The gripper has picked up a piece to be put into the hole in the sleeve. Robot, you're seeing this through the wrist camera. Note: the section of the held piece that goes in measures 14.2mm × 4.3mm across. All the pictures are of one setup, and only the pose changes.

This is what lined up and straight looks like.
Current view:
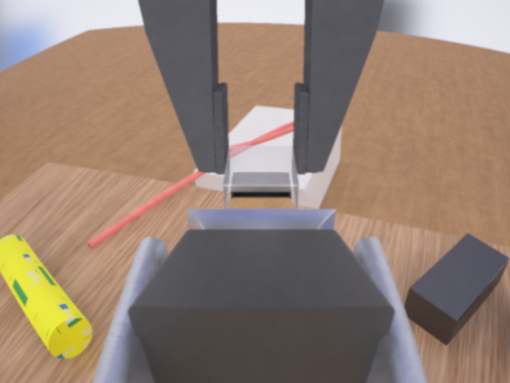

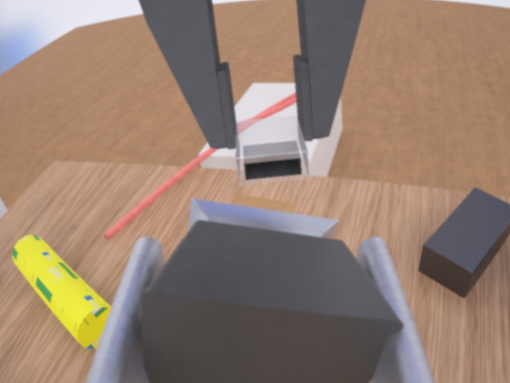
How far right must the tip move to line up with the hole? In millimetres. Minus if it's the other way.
4
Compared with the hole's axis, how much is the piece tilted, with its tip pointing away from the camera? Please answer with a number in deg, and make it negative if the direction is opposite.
3
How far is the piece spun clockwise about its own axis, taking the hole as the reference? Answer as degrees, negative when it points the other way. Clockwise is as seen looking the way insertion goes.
15
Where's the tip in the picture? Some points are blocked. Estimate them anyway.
(261, 205)
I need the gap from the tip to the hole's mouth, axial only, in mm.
11

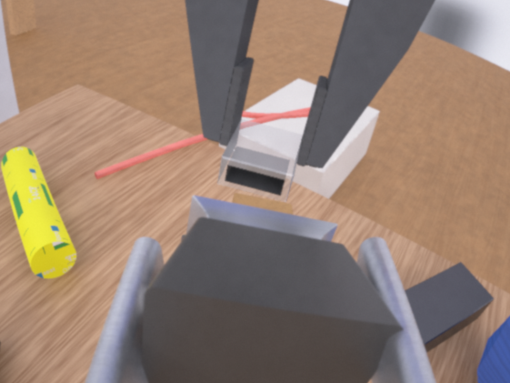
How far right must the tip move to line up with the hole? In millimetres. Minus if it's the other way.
-4
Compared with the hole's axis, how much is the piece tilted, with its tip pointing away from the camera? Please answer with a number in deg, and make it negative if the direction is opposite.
6
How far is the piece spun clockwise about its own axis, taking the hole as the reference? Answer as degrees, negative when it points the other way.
2
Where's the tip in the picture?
(261, 205)
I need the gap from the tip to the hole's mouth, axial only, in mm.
6

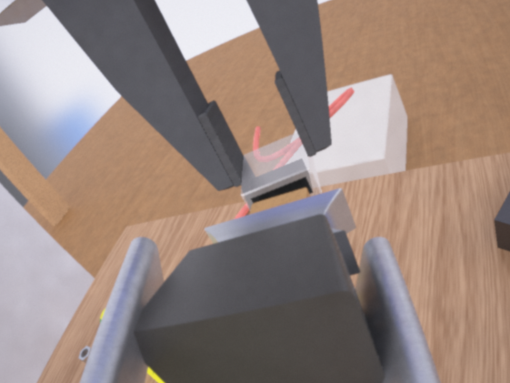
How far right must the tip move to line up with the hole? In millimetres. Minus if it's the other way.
0
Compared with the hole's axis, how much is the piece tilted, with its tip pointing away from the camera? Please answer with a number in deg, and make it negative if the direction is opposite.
-2
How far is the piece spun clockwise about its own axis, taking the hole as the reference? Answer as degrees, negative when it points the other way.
1
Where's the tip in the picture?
(282, 202)
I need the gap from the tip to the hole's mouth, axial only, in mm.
3

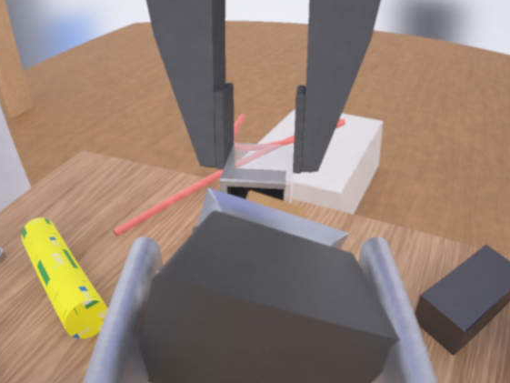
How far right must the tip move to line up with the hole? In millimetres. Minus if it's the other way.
-5
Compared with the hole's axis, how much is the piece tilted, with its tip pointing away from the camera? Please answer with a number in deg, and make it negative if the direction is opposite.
1
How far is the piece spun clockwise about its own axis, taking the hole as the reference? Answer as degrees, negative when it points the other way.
18
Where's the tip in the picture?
(274, 206)
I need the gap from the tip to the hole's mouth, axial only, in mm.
7

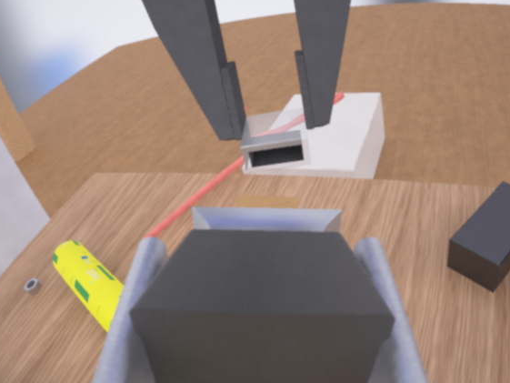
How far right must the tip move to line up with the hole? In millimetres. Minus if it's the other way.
2
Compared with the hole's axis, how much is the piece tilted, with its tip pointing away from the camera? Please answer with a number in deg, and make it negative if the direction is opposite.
0
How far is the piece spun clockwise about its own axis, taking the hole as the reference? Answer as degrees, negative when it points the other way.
11
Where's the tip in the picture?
(267, 203)
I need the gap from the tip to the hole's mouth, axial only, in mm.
19

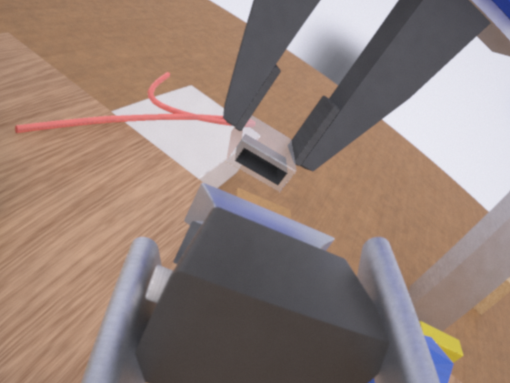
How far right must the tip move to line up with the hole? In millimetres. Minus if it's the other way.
0
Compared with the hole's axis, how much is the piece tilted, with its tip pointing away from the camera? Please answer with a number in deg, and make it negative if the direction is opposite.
0
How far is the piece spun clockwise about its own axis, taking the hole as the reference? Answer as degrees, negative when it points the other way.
-7
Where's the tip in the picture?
(260, 205)
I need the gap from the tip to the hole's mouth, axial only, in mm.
21
